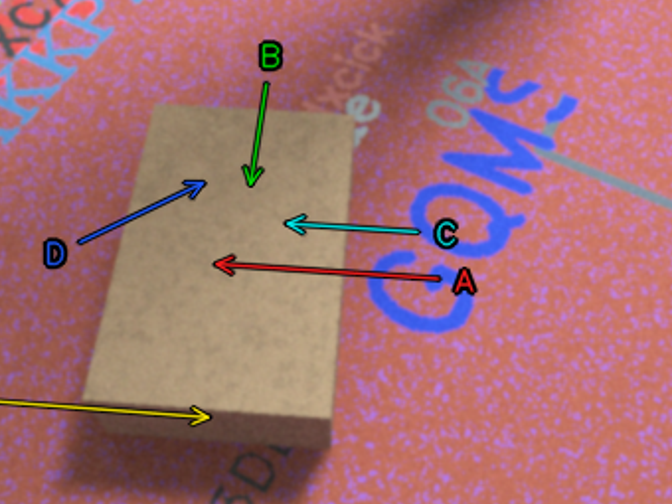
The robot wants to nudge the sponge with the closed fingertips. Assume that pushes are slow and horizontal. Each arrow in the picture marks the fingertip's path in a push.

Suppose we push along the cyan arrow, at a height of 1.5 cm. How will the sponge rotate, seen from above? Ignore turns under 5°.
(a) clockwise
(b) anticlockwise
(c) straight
b
